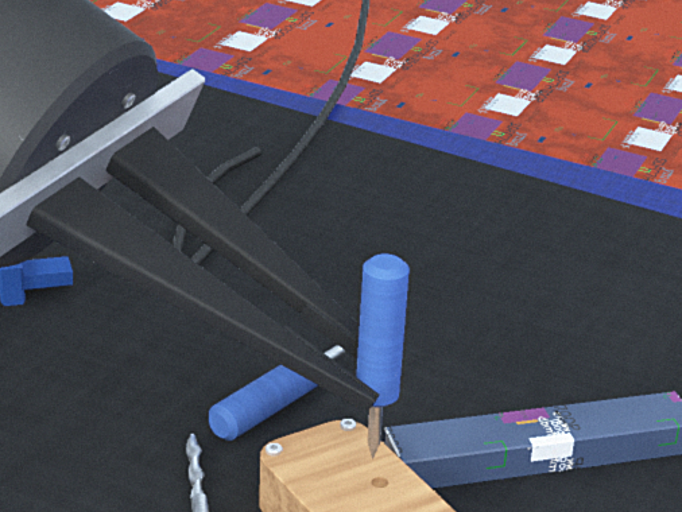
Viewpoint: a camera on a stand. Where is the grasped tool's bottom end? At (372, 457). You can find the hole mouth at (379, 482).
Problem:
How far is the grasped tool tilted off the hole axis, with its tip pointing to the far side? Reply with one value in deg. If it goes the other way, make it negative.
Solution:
0.0

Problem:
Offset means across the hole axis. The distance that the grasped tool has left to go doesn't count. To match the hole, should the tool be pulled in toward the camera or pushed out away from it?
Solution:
Pulled in

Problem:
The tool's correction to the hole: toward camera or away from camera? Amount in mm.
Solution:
Toward camera, 4 mm.

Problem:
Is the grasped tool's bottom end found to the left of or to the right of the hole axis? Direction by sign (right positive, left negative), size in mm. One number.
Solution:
-3

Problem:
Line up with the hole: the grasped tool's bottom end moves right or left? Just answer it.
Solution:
Right
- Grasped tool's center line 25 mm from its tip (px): (377, 390)
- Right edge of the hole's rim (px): (388, 483)
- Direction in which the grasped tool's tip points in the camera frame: [-0.08, 0.83, 0.56]
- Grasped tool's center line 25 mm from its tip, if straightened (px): (377, 390)
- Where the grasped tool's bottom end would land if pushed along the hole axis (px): (371, 474)
